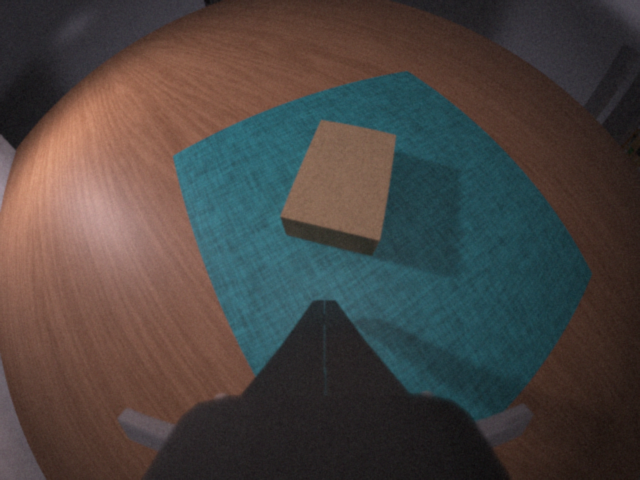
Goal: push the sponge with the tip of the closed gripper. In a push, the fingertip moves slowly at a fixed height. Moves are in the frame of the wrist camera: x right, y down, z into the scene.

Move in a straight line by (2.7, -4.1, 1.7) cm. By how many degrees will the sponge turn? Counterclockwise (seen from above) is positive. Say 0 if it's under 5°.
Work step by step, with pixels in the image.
The push goes from (324, 302) to (366, 233).
In the image, it goes mostly up.
The center of mass is at (345, 180).
The push's line passes right of the center of mass.
Pushing up, right of the center of mass, turns it counterclockwise.
Answer: 8

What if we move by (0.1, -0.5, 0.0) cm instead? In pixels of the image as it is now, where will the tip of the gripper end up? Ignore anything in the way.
(326, 295)
